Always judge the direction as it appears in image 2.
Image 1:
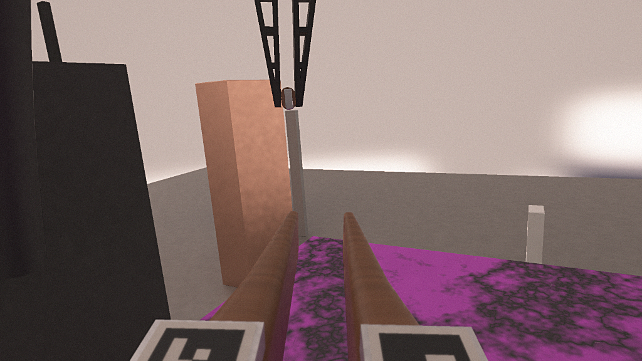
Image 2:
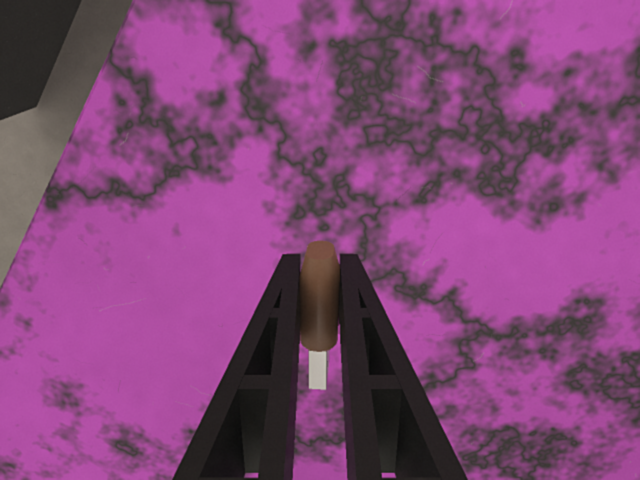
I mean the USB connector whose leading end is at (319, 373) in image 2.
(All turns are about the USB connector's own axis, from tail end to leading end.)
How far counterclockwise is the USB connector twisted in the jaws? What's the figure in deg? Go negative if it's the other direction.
-4
